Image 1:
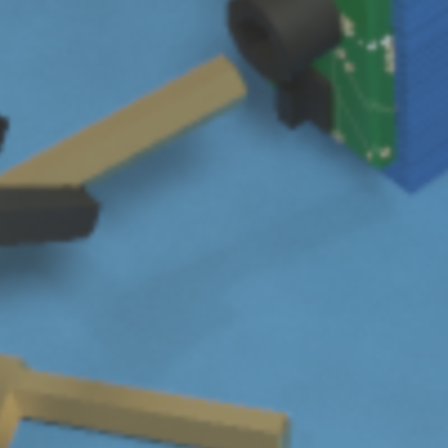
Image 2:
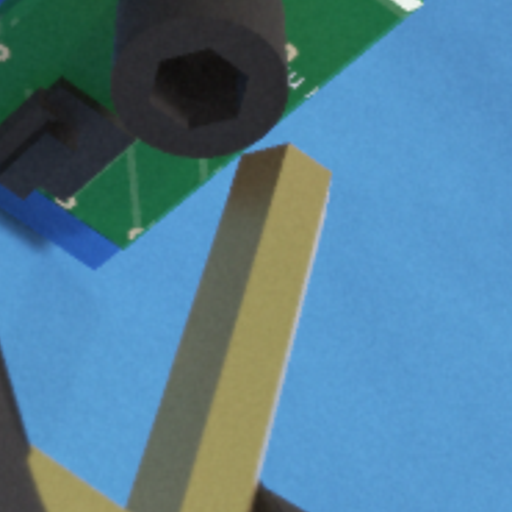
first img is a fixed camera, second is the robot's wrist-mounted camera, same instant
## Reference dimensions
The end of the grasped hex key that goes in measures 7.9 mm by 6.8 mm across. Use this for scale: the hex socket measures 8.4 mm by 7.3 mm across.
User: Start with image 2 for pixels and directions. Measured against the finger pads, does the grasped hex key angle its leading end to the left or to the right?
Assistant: Right
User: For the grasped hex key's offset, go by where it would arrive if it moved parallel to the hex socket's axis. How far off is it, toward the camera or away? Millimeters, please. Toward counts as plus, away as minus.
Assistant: -2.0 mm
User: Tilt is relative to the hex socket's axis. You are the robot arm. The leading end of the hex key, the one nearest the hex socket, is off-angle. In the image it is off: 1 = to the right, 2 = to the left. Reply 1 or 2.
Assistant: 1
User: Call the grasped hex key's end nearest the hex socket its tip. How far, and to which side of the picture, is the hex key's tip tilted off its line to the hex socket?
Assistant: 12° to the right
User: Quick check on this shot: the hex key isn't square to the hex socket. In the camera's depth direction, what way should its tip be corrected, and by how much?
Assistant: Toward the camera, 3°
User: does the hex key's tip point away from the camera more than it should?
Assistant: yes
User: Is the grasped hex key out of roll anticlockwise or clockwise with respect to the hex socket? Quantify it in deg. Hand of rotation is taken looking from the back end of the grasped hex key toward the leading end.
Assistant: 8° anticlockwise
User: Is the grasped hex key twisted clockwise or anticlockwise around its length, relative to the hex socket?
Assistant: Anticlockwise
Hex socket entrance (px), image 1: [257, 40]
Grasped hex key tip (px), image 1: [235, 77]
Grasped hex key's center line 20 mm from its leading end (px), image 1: [116, 142]
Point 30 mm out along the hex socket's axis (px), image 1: [98, 141]
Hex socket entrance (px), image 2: [198, 89]
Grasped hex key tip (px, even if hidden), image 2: [284, 180]
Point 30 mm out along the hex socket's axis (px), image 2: [196, 354]
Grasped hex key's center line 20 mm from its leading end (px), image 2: [234, 353]
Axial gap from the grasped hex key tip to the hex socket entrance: 9.2 mm
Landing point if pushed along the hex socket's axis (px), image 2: [280, 108]
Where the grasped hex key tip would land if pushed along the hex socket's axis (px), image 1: [283, 46]
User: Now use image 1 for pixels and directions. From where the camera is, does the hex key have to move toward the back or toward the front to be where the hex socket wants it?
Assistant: back
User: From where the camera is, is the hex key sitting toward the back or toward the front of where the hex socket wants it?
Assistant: front
